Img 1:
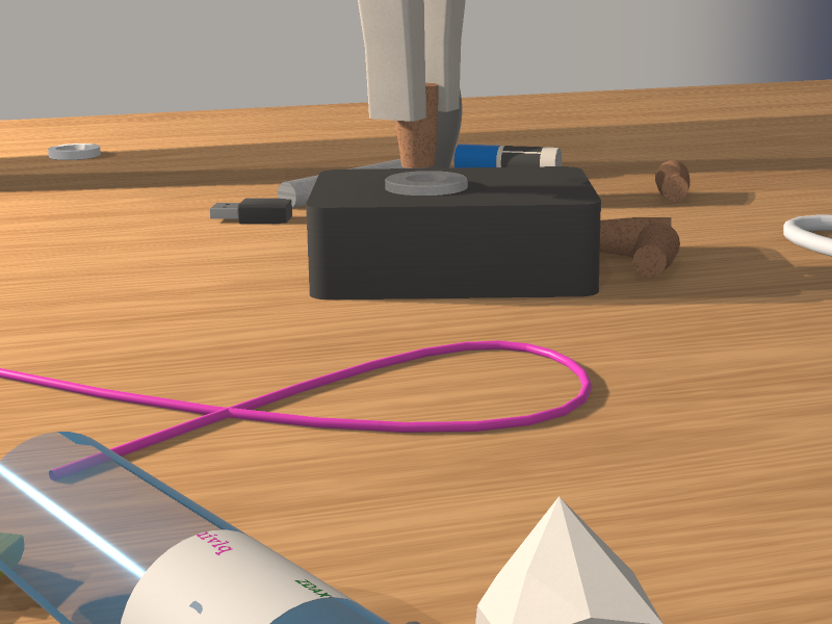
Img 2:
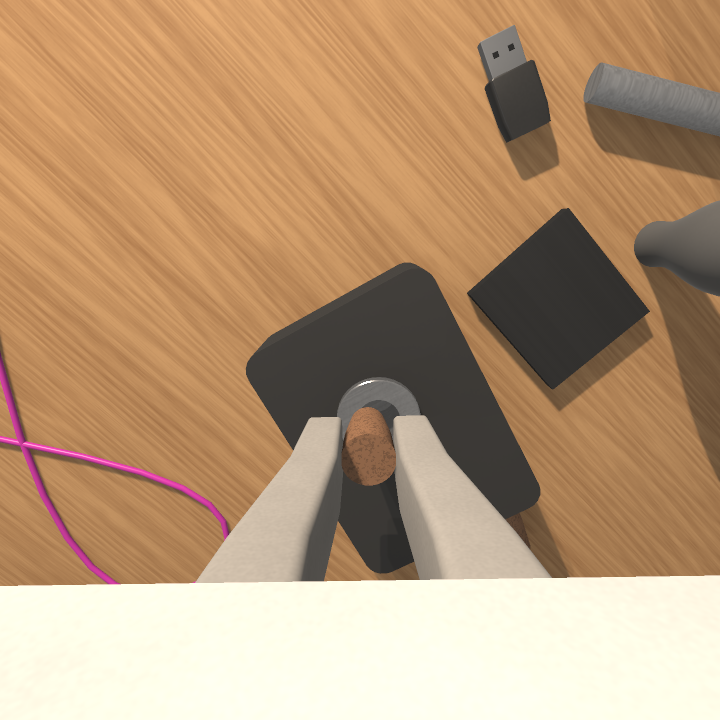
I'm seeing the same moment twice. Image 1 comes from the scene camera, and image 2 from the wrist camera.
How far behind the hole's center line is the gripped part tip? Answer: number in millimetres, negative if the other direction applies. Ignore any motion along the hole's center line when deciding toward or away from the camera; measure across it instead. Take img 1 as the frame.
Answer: -2.8
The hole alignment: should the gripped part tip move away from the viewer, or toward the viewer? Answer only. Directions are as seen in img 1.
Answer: away
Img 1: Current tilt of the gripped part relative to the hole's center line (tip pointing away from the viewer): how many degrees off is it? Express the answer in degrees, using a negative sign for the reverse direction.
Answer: 0
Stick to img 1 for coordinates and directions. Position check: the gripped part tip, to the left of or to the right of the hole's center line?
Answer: left
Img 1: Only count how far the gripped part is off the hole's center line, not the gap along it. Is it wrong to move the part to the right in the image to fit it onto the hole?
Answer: No
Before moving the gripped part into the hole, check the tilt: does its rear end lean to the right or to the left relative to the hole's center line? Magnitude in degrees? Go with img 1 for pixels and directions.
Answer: 1 degree left
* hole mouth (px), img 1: [426, 178]
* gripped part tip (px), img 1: [418, 165]
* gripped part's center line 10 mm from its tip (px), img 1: [417, 135]
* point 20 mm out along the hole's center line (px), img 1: [425, 119]
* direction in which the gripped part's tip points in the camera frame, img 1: [0.03, 0.96, 0.27]
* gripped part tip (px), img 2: [367, 423]
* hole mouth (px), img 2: [378, 420]
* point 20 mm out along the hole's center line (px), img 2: [381, 446]
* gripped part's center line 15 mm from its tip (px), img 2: [368, 442]
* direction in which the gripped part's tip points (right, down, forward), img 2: [0.01, -0.24, 0.97]
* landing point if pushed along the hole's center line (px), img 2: [367, 417]
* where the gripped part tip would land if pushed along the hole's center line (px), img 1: [418, 179]
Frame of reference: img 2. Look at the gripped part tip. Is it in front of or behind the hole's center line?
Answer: in front
